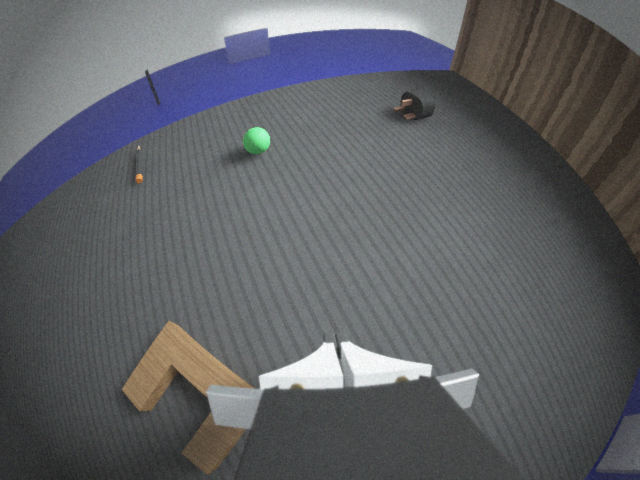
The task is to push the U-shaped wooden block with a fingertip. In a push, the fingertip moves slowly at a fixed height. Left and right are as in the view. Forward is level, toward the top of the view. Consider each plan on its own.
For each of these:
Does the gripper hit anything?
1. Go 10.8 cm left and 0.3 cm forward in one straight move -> No.
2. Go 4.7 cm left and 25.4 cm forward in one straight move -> No.
